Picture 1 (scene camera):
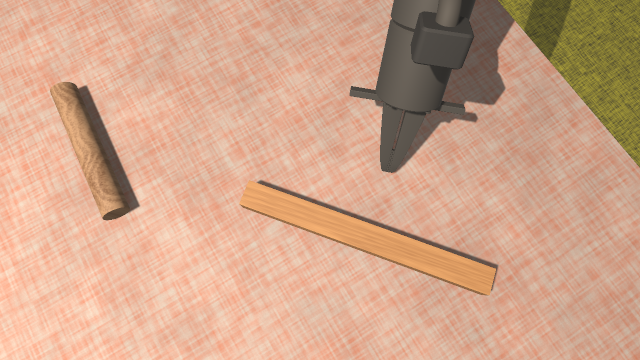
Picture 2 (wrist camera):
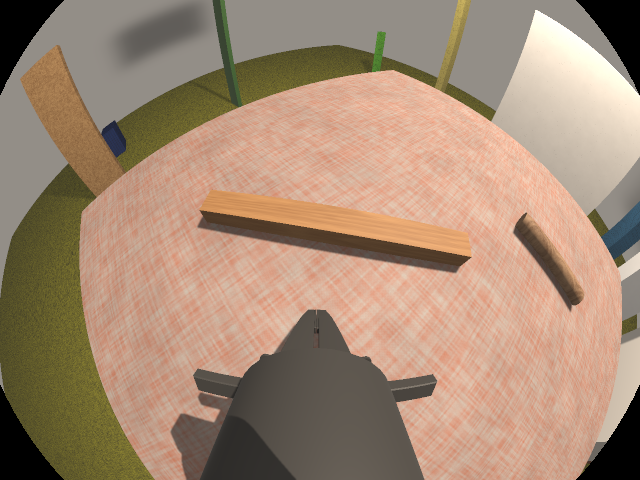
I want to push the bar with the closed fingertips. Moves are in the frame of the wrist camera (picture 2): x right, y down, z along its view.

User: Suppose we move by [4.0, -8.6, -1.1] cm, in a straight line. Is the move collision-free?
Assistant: Yes.

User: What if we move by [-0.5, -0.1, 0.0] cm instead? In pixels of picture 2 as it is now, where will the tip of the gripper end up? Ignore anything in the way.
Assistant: [310, 310]

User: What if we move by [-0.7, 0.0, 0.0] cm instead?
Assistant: [307, 311]

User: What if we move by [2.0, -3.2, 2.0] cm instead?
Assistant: [342, 264]
